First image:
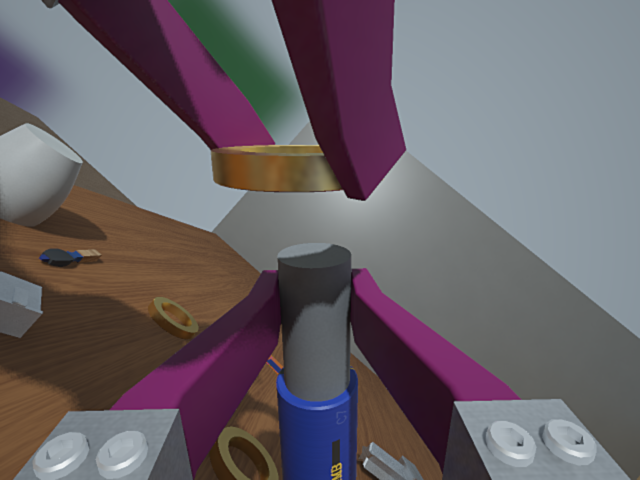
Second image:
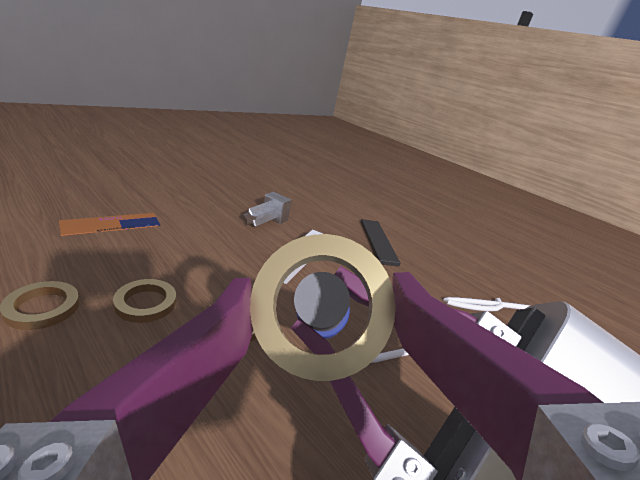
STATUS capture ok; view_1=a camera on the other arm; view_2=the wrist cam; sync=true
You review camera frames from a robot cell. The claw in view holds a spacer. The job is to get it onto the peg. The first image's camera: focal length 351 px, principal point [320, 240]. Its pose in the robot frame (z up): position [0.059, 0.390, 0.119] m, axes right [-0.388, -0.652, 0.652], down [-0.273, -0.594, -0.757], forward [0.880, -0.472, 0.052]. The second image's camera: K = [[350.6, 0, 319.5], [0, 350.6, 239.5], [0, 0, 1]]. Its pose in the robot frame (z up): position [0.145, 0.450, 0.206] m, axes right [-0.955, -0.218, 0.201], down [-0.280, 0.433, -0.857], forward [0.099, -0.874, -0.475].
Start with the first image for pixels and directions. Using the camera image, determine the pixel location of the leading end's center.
[299, 177]

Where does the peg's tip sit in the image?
[314, 254]

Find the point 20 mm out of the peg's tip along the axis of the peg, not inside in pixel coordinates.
[312, 187]

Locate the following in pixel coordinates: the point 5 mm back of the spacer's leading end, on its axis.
[299, 159]

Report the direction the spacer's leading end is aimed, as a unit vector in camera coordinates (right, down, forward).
[0.00, 0.95, 0.31]

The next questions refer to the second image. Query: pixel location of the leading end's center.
[322, 305]

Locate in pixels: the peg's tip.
[321, 299]

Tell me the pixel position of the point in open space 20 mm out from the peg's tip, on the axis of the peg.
[321, 292]

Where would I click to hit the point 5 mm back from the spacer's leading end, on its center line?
[322, 304]

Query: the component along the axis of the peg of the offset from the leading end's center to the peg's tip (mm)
23.3 mm

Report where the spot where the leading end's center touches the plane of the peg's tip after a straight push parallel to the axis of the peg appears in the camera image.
[323, 311]

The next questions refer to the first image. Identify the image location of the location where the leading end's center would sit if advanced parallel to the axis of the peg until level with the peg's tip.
[302, 258]

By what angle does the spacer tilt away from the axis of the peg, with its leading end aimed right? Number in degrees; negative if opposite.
-1

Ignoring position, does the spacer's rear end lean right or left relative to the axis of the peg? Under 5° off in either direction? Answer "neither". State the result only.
neither

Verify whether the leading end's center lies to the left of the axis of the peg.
yes

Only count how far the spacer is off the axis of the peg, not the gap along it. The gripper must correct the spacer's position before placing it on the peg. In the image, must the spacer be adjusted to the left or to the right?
To the right

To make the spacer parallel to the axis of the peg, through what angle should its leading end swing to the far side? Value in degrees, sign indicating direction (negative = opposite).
0

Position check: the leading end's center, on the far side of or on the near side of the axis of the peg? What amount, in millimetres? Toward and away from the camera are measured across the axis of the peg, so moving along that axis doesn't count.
near side, 3.4 mm

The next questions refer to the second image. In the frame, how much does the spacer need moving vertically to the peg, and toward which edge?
5.0 mm, toward the top edge

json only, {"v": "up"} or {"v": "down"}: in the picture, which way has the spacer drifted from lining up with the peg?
{"v": "down"}

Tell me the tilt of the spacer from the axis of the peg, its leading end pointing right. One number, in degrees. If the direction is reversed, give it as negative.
-1

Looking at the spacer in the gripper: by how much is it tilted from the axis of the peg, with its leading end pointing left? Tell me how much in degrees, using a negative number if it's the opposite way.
1
